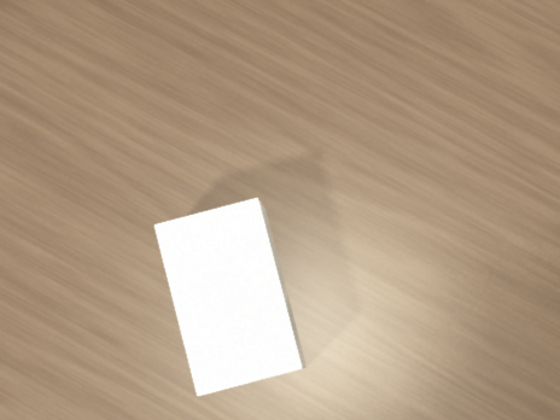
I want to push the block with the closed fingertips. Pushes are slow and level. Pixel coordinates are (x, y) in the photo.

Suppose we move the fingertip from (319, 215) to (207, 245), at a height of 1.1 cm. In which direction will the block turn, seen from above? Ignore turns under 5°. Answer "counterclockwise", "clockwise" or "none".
counterclockwise

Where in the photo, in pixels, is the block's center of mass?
(233, 298)

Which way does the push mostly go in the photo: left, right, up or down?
left
